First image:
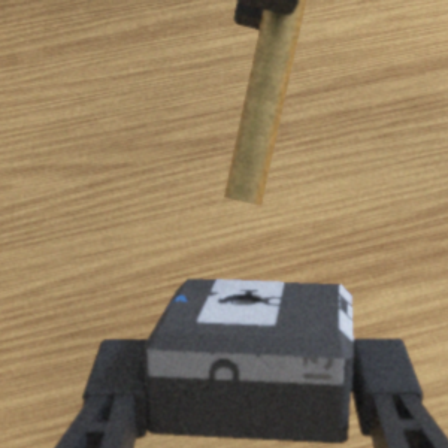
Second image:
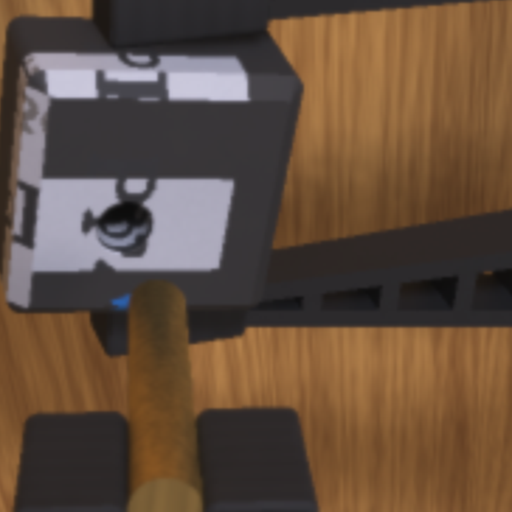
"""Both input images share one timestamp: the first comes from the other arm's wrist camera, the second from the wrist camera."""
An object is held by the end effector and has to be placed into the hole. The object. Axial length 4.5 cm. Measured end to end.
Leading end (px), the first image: [242, 201]
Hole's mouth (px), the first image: [242, 298]
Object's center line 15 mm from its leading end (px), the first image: [263, 105]
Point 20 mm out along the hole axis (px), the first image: [242, 176]
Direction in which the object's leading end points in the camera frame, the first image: [-0.22, 0.96, 0.16]
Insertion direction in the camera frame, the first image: [-0.02, 0.92, 0.38]
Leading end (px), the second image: [156, 306]
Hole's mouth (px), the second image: [124, 228]
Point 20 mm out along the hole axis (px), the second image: [165, 326]
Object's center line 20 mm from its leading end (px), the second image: [160, 384]
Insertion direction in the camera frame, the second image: [-0.23, -0.60, 0.76]
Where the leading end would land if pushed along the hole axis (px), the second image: [124, 227]
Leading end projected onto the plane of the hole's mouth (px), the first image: [242, 298]

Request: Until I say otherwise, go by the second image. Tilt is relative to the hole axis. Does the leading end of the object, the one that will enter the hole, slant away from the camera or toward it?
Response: away

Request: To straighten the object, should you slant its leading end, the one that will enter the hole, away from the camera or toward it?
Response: toward

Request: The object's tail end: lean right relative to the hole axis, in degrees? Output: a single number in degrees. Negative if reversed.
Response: -7

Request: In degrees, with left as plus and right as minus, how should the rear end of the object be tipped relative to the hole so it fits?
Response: -7°
